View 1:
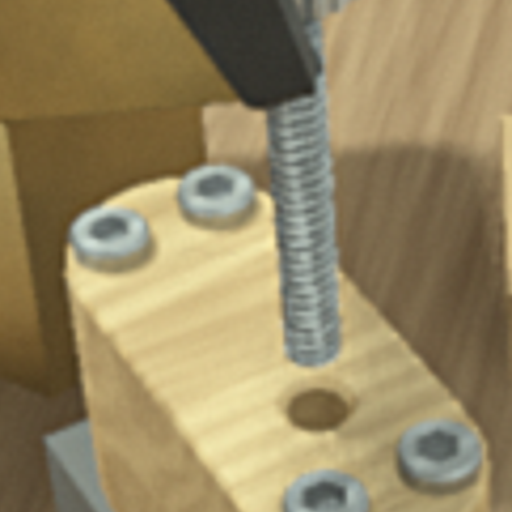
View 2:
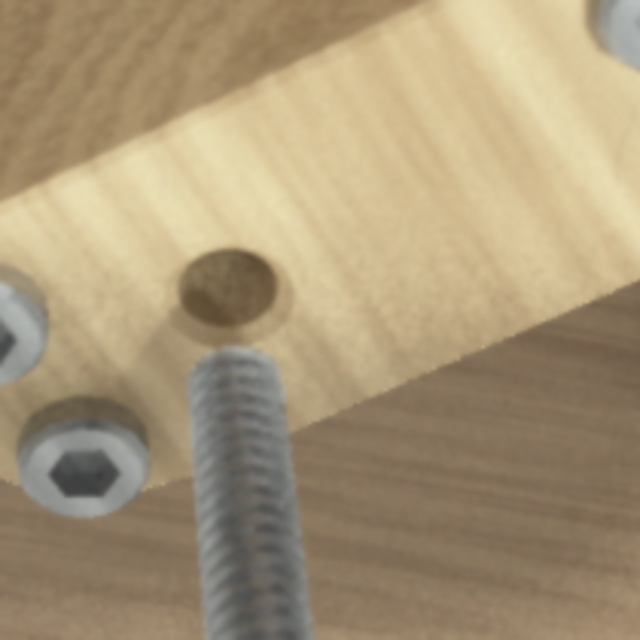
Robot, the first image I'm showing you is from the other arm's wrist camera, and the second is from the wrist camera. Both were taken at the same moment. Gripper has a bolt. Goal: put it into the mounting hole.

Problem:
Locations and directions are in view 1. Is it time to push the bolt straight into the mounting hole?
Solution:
Yes. It's lined up and straight, so push it straight in.
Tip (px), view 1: (313, 350)
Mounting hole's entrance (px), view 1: (316, 403)
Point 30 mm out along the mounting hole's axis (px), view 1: (292, 44)
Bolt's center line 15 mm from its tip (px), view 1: (300, 175)
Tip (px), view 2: (234, 378)
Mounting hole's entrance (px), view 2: (228, 298)
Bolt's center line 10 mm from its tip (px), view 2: (252, 560)
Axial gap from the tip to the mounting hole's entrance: 5 mm
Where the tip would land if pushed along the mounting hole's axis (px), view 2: (226, 298)
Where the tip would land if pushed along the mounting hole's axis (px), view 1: (316, 404)
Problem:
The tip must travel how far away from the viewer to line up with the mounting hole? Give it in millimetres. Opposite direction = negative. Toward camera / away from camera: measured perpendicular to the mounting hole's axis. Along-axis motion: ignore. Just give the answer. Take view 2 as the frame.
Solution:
0
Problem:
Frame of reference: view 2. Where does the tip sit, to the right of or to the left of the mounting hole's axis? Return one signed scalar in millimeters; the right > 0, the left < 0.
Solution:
0
